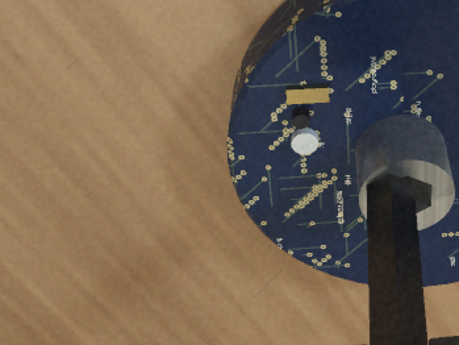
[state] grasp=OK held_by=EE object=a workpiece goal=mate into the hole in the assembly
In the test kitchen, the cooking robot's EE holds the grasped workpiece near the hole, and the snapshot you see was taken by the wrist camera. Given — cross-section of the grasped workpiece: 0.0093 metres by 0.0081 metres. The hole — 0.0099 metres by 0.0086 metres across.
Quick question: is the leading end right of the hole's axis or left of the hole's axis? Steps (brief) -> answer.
Leading end at (390, 192), hole at (407, 197)
Gap along the axis ≈ 0.3 mm
Pushed straight in, it lands at (390, 190)
Its miss has a component of 16.1 px left
Scale that way ≈ 5.76 px/mm
Offset = 16.1 / 5.76 = 2.8 mm
=> left
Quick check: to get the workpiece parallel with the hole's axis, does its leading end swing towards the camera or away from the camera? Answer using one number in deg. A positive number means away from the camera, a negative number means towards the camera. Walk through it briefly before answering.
If it were straight, the workpiece would be seen about 44° from end-on
It's seen about 43° from end-on
Its back end leans 44 - 43 = 1° towards the camera, so its leading end points away from the camera
=> -1
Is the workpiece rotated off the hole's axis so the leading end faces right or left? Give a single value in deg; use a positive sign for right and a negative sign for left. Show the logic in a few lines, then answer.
Leading end at (390, 192)
30 mm back along its center line: (398, 339)
If it were straight, that would be at (408, 341)
The difference has a component of 9.9 px left
At about 7.04 px/mm, that's 9.9 / 7.04 = 1.4 mm
Its back end leans asin(1.4 / 30) = 3° that way, so its leading end points right
=> 3
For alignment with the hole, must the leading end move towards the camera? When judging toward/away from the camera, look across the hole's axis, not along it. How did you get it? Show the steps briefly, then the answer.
Leading end at (390, 192), hole at (407, 197)
Gap along the axis ≈ 0.3 mm
Pushed straight in, it lands at (390, 190)
Its miss has a component of 9.0 px towards the camera
Scale that way ≈ 4.29 px/mm
Offset = 9.0 / 4.29 = 2.1 mm
=> no
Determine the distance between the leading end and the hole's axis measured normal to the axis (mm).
3.5 mm
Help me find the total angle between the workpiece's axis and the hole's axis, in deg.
3°
